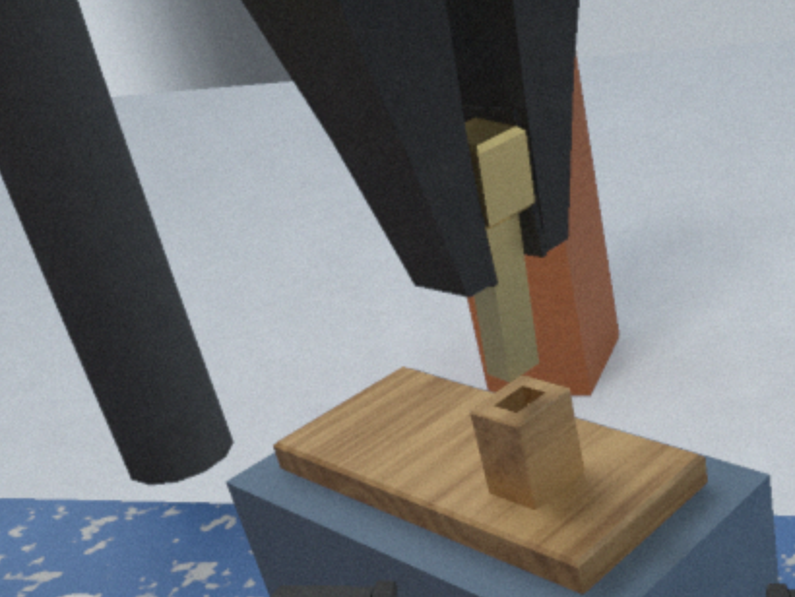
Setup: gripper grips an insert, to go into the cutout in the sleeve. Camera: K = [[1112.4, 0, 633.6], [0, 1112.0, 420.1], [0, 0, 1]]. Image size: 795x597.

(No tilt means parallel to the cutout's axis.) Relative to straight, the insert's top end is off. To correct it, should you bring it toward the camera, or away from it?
away
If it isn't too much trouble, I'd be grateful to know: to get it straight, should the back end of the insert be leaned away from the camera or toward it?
Away
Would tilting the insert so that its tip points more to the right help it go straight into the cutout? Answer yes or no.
yes
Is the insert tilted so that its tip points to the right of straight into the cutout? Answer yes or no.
no
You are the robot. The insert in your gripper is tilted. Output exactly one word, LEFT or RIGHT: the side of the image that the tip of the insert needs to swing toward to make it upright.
RIGHT
